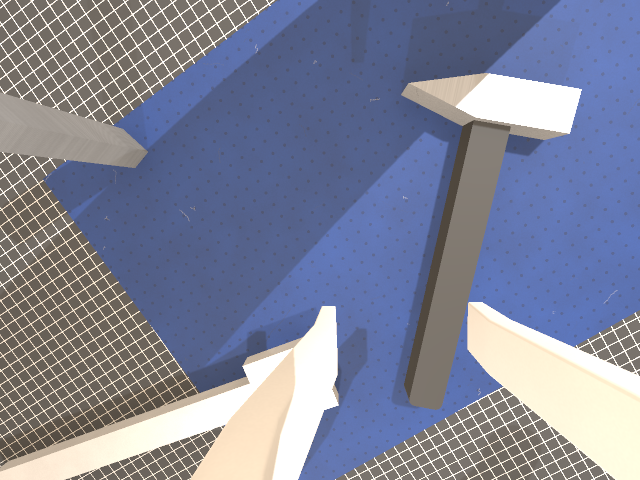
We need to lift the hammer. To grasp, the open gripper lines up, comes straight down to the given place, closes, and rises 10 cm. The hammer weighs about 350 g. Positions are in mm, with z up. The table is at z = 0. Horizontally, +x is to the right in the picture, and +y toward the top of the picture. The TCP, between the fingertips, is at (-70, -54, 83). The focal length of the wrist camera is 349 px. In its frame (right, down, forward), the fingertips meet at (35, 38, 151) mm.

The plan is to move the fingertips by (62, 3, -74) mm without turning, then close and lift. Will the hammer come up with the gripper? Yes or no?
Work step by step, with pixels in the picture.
Open fingertips: (434, 281) and (524, 278)
Their height above the table: 8 mm
Way in: a finger hits the hammer at (437, 302).
Answer: No
